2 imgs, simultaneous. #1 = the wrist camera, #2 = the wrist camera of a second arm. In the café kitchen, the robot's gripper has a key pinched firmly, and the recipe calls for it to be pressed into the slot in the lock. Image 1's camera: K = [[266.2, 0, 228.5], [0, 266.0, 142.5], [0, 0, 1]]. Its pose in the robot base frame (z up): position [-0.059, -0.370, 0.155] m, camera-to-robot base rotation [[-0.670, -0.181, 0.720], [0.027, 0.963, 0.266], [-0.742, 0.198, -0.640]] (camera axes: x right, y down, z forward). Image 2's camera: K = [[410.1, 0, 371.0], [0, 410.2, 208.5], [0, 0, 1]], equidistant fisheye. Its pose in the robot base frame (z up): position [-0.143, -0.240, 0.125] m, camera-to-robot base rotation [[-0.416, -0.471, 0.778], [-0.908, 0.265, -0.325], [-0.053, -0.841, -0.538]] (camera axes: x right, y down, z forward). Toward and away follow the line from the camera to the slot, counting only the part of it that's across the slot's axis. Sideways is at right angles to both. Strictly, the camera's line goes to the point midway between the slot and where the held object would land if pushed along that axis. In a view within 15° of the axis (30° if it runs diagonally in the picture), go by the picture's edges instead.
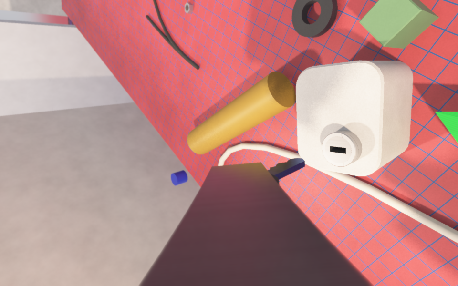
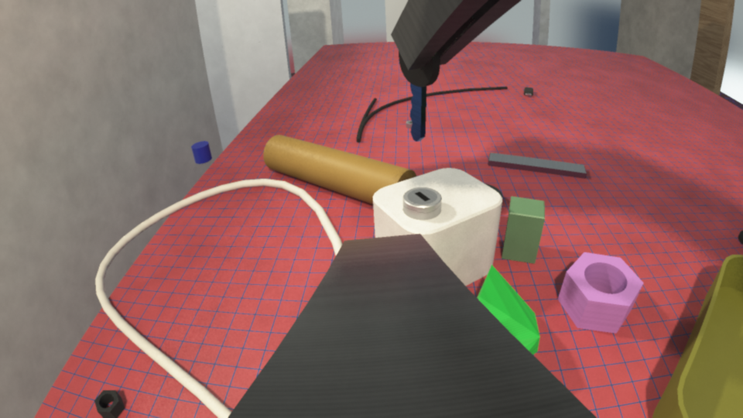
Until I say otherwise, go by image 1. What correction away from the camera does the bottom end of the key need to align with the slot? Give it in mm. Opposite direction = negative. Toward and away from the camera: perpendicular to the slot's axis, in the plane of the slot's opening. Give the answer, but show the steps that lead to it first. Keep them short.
Image 1: tip at (300, 160), slot at (337, 149)
Image 2: tip at (417, 140), slot at (422, 196)
Let g be the gap along the axis, d the offset away from image 1's camera, and s the offset downward in image 1
s ≈ -2.3 mm
In image 1 it looks 17.2 mm out along the axis: 0.5 g + 0.87 d + 0.01 s = 17.2
In image 2 it looks 25.9 mm out along the axis: 0.86 g + 0.22 d - 0.46 s = 25.9
Solving: g = 27.9 mm, d = 3.7 mm
Answer: -3.7
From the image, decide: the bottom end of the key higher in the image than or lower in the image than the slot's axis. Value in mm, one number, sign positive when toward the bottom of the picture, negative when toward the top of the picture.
-2.3
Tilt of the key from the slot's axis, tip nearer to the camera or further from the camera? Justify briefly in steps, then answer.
If it were straight, the key would be seen about 37° from end-on
It's seen about 35° from end-on
Its rear end leans 37 - 35 = 2° nearer to the camera, so its tip points further from the camera
Answer: Further
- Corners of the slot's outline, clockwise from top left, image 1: (329, 145), (346, 147), (346, 153), (329, 151)
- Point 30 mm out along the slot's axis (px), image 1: (306, 163)
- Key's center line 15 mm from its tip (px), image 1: (281, 169)
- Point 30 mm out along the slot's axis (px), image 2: (422, 139)
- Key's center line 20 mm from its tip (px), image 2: (417, 99)
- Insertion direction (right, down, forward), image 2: [0.05, 0.84, 0.54]
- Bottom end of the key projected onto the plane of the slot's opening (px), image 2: (417, 192)
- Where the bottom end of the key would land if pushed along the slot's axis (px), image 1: (329, 148)
